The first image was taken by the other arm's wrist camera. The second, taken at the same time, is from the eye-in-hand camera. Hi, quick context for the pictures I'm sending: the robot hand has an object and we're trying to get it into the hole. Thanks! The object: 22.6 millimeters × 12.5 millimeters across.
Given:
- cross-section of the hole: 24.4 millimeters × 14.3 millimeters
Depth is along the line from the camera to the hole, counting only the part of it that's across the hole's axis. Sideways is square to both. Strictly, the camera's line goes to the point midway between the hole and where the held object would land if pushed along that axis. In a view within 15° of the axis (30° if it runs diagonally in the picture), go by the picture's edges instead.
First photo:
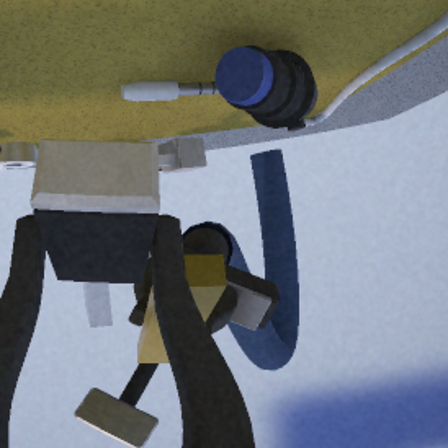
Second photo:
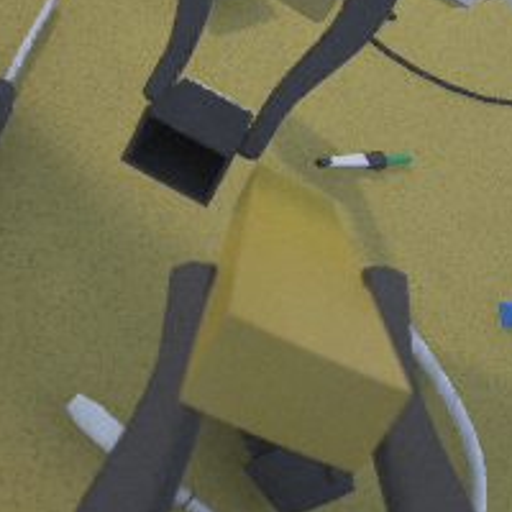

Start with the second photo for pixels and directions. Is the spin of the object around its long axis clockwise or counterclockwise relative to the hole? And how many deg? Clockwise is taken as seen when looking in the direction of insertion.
Counterclockwise, 1°
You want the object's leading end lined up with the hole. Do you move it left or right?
Left
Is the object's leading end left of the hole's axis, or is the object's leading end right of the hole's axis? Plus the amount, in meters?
Right, 0.031 m
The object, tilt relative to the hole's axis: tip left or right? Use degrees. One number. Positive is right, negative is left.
0
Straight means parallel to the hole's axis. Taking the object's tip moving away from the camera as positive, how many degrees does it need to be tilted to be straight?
-8°
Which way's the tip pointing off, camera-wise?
Away from the camera.
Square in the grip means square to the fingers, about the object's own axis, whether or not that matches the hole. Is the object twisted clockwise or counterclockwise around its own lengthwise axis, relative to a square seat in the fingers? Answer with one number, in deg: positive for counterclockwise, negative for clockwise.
-26
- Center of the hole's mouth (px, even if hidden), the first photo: [100, 258]
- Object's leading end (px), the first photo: [192, 270]
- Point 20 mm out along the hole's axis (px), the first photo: [101, 275]
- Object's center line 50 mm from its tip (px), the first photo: [173, 318]
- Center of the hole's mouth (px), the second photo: [176, 157]
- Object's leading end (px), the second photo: [283, 201]
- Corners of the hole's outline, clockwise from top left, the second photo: [148, 114], [227, 157], [204, 200], [127, 157]
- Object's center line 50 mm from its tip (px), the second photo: [286, 252]
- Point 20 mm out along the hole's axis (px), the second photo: [159, 179]
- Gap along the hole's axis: 0.001 m
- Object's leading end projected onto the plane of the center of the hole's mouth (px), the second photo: [283, 199]
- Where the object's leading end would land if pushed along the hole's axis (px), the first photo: [193, 269]
